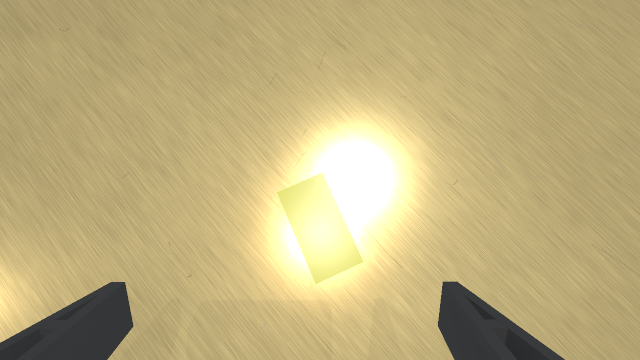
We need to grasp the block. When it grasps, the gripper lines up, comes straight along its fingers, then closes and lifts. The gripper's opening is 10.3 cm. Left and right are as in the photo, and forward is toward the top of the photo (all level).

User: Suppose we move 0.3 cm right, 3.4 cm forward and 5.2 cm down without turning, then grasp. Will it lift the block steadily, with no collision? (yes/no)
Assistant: no

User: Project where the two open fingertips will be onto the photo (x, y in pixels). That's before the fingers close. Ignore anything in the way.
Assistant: (205, 213) and (401, 212)

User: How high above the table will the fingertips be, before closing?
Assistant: 2.6 cm

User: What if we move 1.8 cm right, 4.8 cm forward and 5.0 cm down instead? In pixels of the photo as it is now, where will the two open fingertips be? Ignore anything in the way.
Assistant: (235, 186) and (430, 186)

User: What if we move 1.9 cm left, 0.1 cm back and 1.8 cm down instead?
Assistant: (110, 297) and (372, 296)

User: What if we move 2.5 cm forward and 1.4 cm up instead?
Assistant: (108, 227) and (453, 226)
